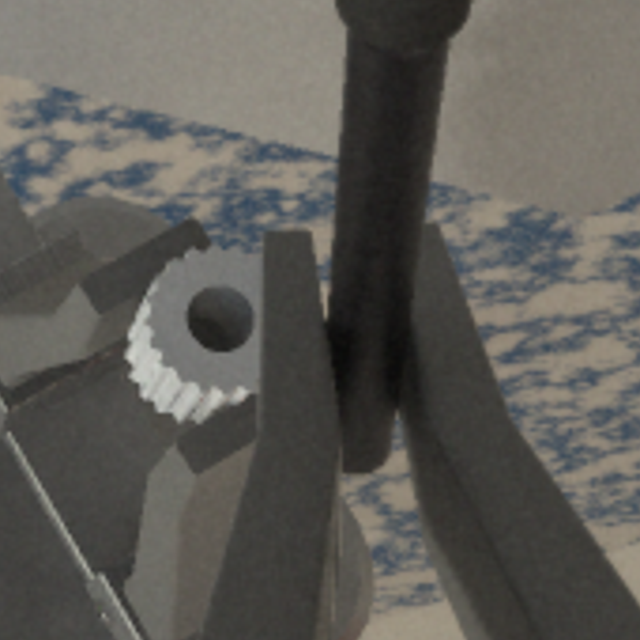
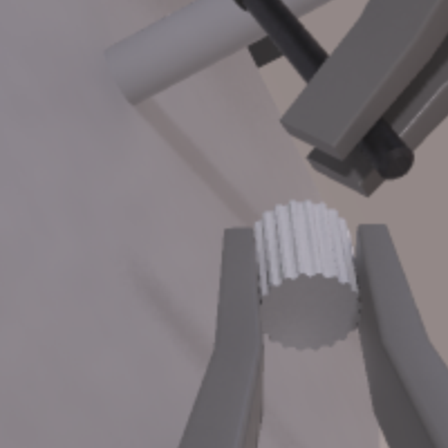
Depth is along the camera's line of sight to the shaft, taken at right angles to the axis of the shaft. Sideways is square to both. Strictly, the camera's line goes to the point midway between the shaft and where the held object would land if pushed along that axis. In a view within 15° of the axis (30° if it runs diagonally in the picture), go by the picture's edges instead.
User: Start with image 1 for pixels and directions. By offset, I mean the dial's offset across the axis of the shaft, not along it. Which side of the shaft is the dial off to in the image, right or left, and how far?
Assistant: Left, 12.2 mm
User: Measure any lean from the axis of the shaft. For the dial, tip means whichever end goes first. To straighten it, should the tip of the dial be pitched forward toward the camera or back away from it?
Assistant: The tip should be pitched back away from the camera.
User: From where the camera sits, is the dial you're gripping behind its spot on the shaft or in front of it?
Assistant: Behind
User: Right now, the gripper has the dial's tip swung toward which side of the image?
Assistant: Right
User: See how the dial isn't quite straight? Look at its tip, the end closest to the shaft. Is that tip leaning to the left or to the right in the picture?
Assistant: Right
